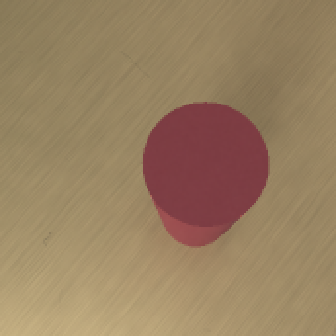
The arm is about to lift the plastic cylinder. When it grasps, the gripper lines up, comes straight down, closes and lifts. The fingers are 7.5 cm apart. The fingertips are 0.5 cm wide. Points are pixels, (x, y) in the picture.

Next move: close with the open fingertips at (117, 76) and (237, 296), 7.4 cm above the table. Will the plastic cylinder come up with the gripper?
Yes
